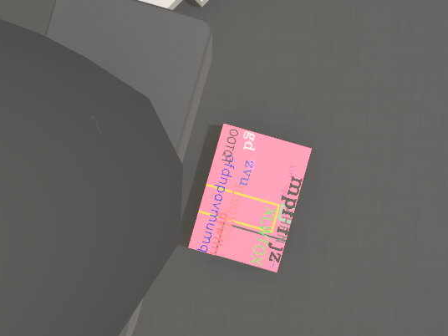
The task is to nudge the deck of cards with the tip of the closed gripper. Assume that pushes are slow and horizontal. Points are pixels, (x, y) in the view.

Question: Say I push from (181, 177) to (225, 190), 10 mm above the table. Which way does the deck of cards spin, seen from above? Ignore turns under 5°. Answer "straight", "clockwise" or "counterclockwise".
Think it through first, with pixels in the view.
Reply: In the view, it goes mostly right.
The center of mass is at (249, 196).
The push's line passes through the center of mass.
Pushing right, through the center of mass, slides it with almost no turn.
Answer: straight
